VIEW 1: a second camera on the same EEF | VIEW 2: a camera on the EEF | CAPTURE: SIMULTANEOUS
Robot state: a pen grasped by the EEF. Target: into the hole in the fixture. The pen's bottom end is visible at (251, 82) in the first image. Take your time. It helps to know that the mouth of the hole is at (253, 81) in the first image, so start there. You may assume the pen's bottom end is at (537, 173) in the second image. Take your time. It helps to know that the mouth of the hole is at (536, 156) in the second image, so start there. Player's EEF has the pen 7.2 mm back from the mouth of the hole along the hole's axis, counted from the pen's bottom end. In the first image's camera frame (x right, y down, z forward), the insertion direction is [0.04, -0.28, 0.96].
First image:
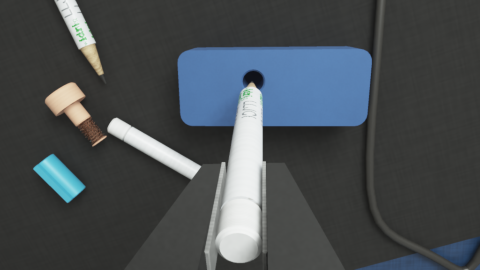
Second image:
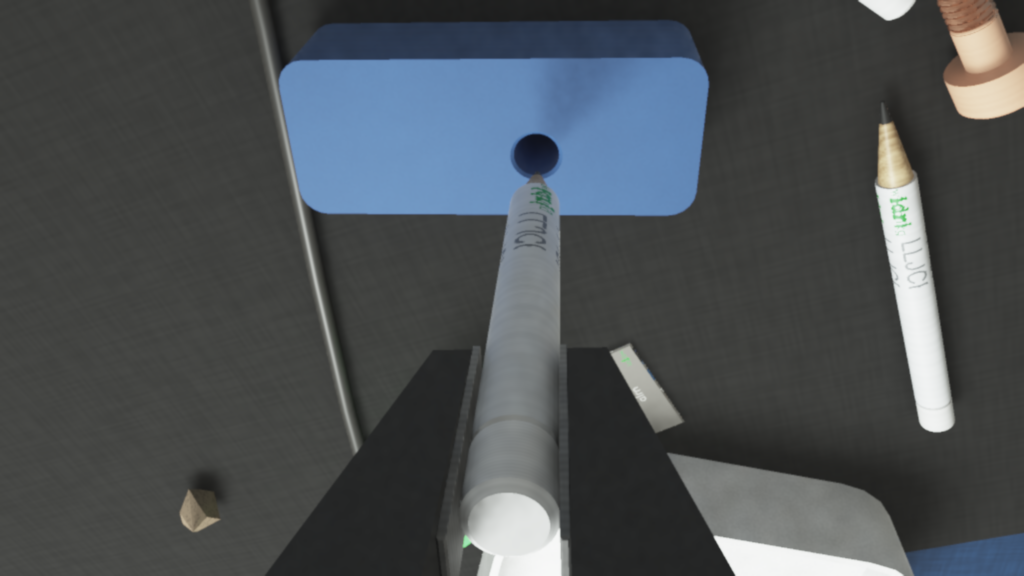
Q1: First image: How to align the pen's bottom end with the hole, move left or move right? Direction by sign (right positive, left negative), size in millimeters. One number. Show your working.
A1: Leading end at (251, 82), hole at (253, 81)
Gap along the axis ≈ 7.2 mm
Pushed straight in, it lands at (252, 80)
Its miss has a component of 1.0 px left
Scale that way ≈ 2.04 px/mm
Offset = 1.0 / 2.04 = 0.5 mm
So: 0.5
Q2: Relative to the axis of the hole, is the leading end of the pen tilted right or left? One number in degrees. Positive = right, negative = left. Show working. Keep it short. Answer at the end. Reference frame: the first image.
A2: Leading end at (251, 82)
50 mm back along its center line: (248, 124)
If it were straight, that would be at (250, 102)
The difference has a component of 1.4 px left
At about 2.88 px/mm, that's 1.4 / 2.88 = 0.5 mm
Its tail end leans asin(0.5 / 50) = 1° that way, so its leading end points right
So: 1
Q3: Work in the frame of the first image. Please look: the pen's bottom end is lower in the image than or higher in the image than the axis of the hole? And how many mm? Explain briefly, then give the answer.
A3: Leading end at (251, 82), hole at (253, 81)
Gap along the axis ≈ 7.2 mm
Pushed straight in, it lands at (252, 80)
Its miss has a component of 1.5 px up in the image
Scale that way ≈ 2.04 px/mm
Offset = 1.5 / 2.04 = 0.7 mm
So: 0.7 mm higher
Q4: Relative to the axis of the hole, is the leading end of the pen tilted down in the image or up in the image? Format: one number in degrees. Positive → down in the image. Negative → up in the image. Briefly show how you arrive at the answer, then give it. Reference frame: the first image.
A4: Leading end at (251, 82)
50 mm back along its center line: (248, 124)
If it were straight, that would be at (250, 102)
The difference has a component of 22.6 px down in the image
At about 2.81 px/mm, that's 22.6 / 2.81 = 8.0 mm
Its tail end leans asin(8.0 / 50) = 9° that way, so its leading end points up in the image
So: -9
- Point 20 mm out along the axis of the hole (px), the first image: (252, 88)
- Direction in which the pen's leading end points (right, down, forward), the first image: [0.05, -0.43, 0.90]
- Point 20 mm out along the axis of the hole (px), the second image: (532, 197)
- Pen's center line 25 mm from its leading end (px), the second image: (534, 211)
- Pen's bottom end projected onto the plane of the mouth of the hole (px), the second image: (538, 159)
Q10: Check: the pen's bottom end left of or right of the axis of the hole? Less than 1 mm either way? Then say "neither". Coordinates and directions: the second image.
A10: neither
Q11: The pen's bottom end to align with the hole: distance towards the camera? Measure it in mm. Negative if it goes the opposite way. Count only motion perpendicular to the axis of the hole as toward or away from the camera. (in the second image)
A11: 0.7
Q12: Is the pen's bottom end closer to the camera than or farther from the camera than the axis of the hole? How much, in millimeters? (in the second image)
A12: 0.7 mm farther
